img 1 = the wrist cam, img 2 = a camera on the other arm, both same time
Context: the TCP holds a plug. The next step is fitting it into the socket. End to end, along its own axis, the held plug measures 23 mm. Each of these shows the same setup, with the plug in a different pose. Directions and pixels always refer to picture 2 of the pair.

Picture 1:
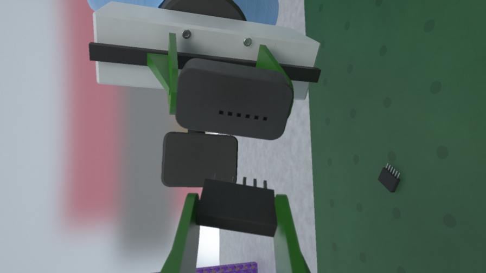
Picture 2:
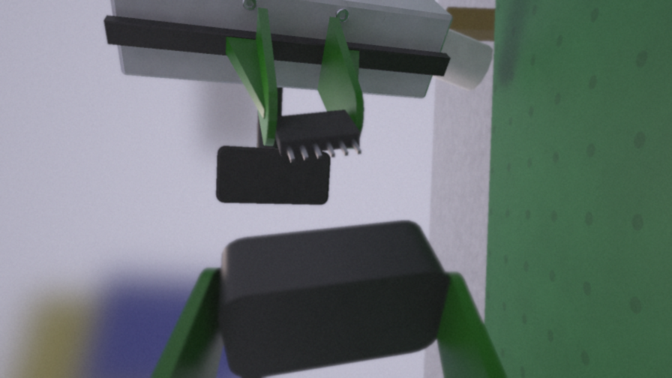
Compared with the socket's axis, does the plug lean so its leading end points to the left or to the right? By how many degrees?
right, 3°
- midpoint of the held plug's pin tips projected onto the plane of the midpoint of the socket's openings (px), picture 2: (346, 215)
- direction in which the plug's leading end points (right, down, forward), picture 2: [0.24, 0.54, -0.80]

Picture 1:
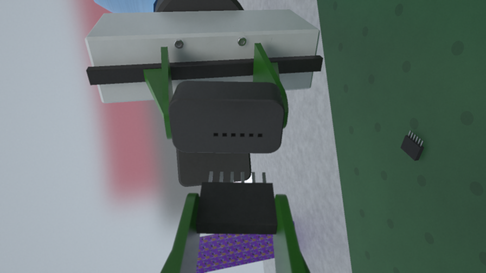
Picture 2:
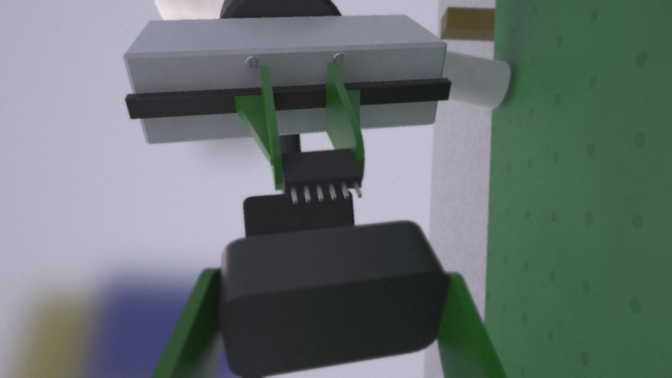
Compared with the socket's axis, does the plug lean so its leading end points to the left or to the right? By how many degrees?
0°
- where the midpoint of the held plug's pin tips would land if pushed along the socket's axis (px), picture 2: (345, 256)
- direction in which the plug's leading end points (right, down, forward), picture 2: [0.19, 0.56, -0.81]

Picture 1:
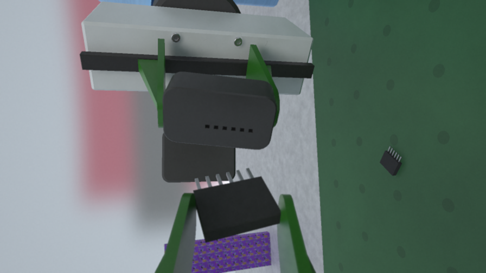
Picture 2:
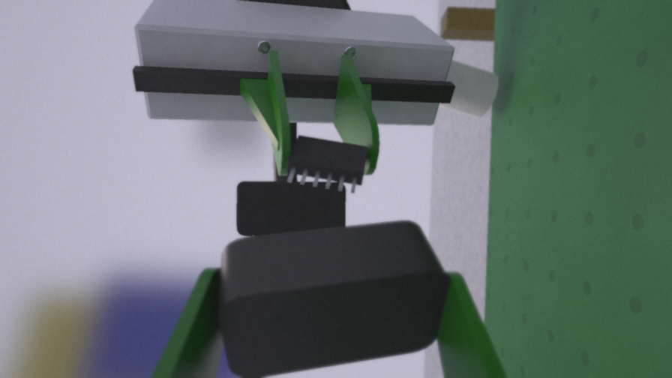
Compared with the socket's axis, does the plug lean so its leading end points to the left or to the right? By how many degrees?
left, 17°
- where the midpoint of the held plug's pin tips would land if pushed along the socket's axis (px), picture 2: (339, 251)
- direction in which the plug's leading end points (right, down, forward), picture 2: [-0.13, 0.55, -0.82]

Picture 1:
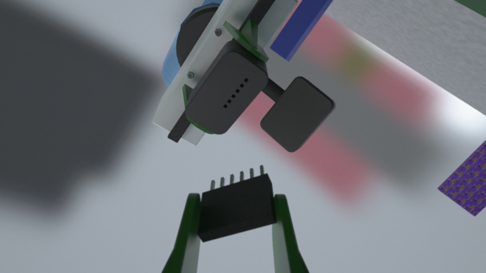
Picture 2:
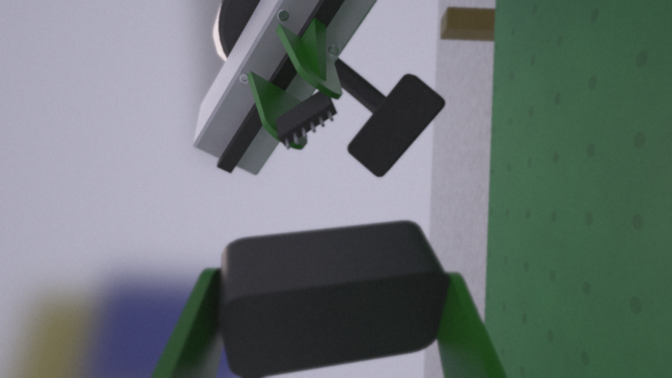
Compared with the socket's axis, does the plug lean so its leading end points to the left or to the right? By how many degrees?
left, 1°
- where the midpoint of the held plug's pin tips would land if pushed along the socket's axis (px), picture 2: (344, 251)
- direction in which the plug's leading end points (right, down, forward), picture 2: [0.16, 0.54, -0.82]

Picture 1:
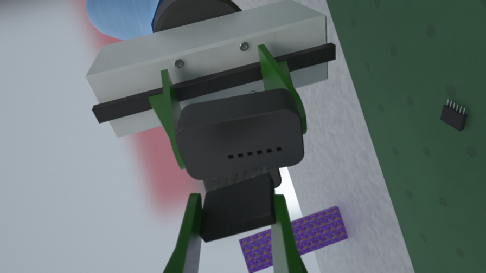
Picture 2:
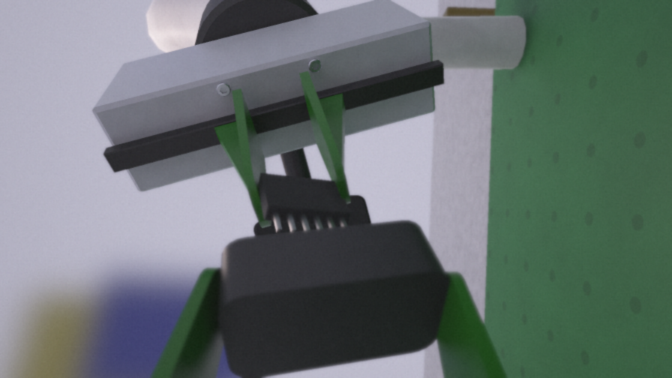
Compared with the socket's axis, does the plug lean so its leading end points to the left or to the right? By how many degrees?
right, 4°
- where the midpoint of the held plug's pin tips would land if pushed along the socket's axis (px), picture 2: (321, 259)
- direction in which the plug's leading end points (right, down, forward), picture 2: [0.26, 0.53, -0.81]

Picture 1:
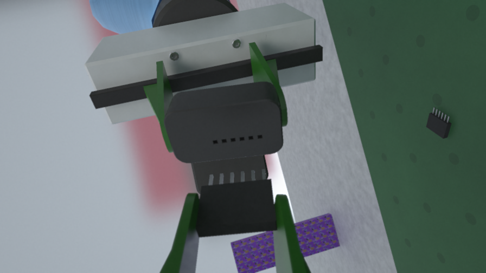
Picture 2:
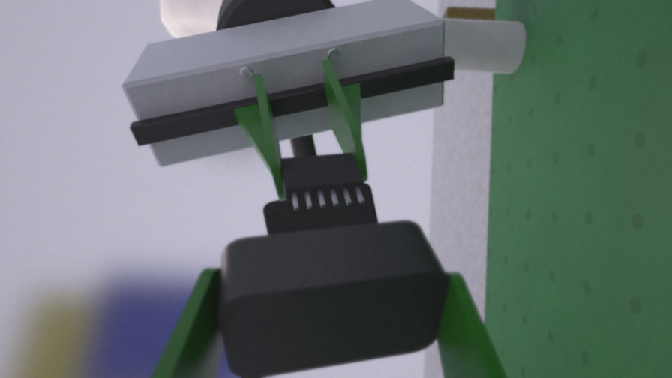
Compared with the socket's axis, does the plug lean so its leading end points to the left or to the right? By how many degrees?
0°
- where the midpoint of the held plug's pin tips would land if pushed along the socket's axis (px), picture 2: (345, 257)
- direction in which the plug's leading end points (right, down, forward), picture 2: [0.19, 0.56, -0.81]
